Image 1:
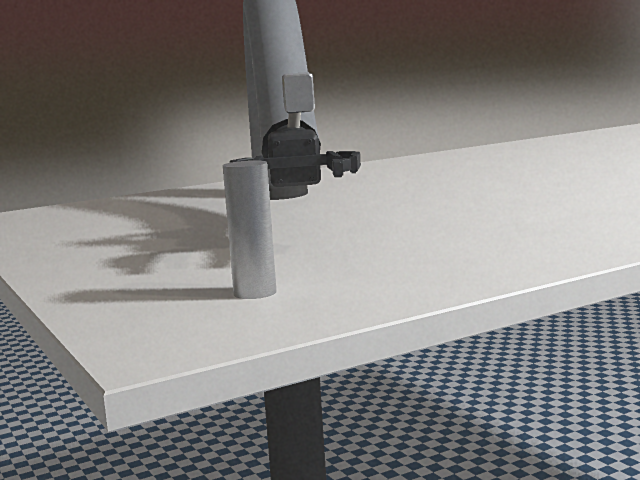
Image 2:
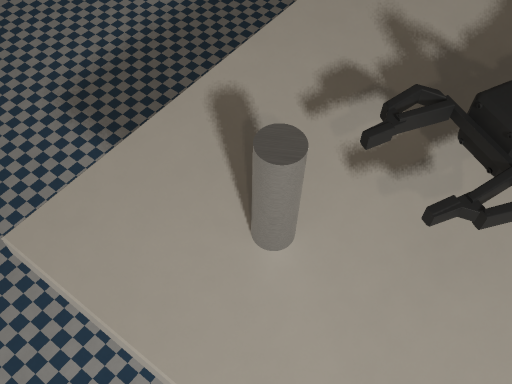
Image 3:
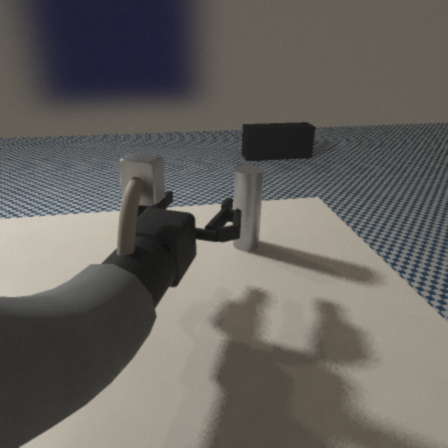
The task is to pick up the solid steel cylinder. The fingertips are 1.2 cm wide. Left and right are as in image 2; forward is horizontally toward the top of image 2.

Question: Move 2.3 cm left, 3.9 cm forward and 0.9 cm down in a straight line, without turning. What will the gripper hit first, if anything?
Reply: Nothing
